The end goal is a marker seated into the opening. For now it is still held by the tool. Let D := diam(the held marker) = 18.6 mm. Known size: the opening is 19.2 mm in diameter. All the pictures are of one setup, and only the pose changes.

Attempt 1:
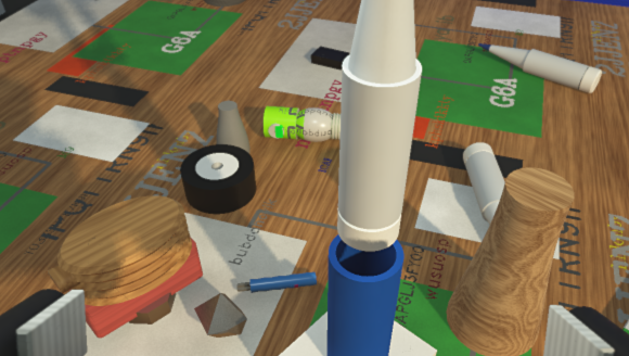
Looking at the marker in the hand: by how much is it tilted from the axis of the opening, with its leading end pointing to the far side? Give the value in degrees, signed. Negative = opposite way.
+0.3

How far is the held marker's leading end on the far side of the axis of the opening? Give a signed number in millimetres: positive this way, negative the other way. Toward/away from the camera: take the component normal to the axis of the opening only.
-0.1

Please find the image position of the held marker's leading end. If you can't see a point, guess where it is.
[367, 230]

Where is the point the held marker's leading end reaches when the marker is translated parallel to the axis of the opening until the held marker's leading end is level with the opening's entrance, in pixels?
[365, 253]

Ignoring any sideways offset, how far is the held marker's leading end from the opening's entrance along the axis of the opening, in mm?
10.0 mm

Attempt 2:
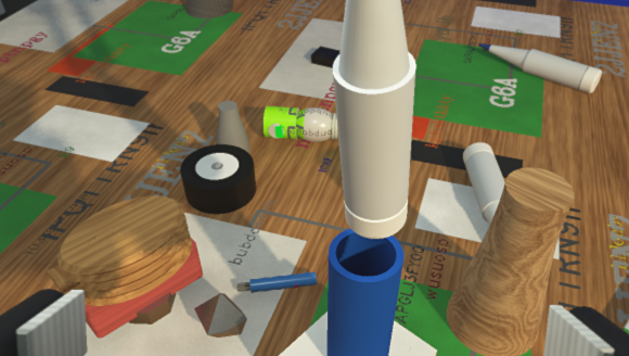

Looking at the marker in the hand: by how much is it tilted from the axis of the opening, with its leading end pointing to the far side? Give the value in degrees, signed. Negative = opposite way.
+9.3

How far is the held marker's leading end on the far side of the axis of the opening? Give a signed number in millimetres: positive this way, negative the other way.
+3.3

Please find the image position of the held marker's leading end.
[375, 215]

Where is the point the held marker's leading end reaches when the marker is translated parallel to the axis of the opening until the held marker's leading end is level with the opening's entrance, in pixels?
[372, 246]

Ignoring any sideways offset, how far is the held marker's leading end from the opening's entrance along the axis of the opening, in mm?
13.4 mm

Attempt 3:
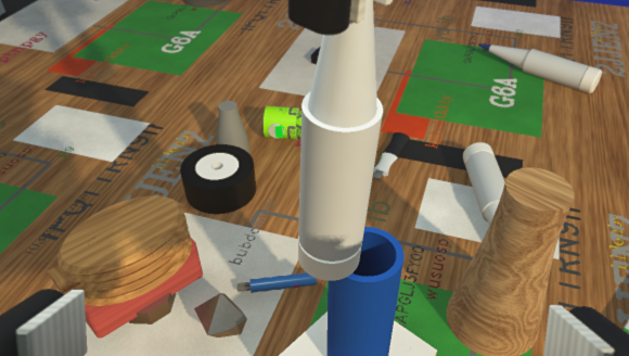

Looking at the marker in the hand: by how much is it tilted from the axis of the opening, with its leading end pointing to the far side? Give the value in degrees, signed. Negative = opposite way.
+2.7

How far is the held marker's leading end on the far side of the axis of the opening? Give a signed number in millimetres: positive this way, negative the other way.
-7.2

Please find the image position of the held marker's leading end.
[328, 257]

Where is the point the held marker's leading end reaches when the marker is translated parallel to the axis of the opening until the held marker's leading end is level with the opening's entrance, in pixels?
[328, 268]

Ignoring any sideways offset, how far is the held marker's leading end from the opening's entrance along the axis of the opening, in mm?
4.7 mm
